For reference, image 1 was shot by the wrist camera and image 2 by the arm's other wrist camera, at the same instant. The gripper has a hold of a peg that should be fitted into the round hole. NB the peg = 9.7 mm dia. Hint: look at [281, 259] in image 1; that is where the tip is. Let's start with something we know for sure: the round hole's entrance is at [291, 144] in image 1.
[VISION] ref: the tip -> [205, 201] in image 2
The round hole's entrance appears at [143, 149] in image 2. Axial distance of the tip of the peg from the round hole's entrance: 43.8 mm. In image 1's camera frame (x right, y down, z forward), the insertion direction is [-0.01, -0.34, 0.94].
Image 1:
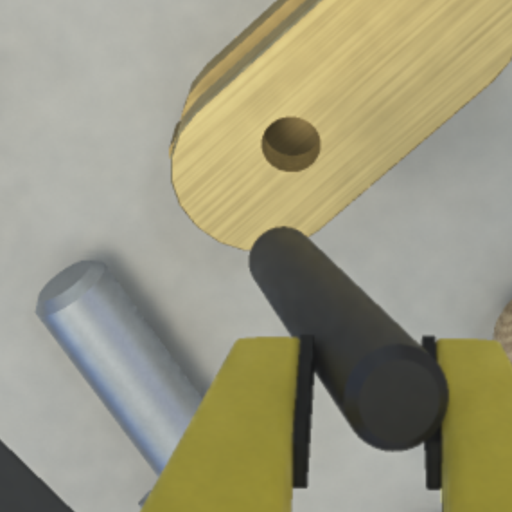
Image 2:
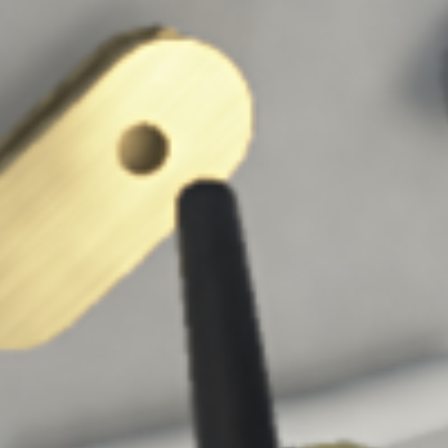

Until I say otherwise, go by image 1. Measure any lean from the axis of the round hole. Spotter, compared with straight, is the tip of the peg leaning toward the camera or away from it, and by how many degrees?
Away from the camera, 19°
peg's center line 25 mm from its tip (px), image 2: [217, 292]
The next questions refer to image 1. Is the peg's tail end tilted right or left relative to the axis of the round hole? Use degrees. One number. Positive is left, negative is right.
-8
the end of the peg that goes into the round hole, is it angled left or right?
left
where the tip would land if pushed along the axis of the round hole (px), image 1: [291, 141]
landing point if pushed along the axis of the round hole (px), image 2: [143, 153]
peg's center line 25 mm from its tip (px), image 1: [306, 289]
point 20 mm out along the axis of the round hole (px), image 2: [168, 169]
